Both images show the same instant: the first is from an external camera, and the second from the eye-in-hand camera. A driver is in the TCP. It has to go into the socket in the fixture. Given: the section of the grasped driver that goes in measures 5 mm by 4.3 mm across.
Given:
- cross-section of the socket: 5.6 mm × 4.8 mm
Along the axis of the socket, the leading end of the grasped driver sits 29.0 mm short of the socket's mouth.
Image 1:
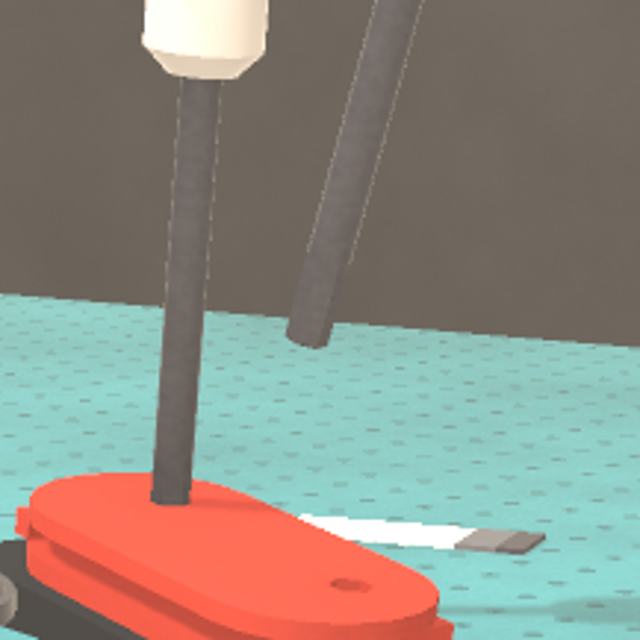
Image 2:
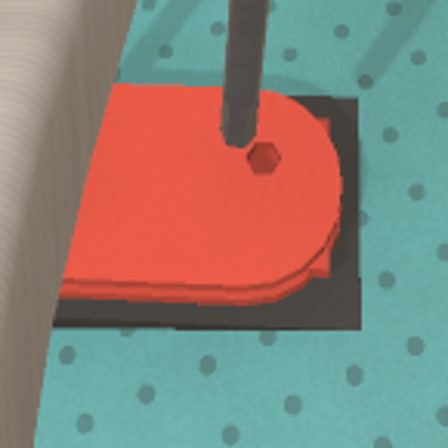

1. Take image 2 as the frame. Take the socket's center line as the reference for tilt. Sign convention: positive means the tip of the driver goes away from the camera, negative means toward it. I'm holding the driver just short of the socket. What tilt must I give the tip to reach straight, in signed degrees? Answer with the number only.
7.4

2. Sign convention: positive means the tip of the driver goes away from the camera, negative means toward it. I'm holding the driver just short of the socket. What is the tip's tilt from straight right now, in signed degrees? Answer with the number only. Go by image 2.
-7.4

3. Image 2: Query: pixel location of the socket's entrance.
(263, 158)

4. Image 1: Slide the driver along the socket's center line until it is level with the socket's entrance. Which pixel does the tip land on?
(283, 589)

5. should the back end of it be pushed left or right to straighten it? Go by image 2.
left

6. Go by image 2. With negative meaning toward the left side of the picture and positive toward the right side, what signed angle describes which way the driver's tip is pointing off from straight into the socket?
-6.9°

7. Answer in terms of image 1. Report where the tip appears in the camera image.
(305, 343)

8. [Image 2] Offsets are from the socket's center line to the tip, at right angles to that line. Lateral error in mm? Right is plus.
-3.3 mm

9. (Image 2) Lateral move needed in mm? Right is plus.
3.3 mm

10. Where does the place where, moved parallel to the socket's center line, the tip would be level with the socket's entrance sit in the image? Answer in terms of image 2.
(248, 214)

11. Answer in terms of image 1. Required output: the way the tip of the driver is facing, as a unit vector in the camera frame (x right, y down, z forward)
[-0.26, 0.91, 0.32]

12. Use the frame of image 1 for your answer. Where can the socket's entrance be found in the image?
(351, 585)

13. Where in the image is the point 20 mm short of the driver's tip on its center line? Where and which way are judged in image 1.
(352, 170)

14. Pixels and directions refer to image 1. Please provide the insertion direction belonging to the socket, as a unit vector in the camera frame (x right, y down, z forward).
[-0.08, 0.94, 0.34]

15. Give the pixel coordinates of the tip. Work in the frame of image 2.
(237, 133)

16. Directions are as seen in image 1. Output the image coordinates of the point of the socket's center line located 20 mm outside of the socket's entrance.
(367, 419)

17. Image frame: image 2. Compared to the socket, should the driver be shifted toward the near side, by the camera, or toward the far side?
Toward the far side, 8.0 mm.

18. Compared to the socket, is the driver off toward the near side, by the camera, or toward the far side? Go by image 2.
Toward the near side, 8.0 mm.

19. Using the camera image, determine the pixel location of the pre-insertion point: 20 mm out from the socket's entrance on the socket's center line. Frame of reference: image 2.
(257, 101)
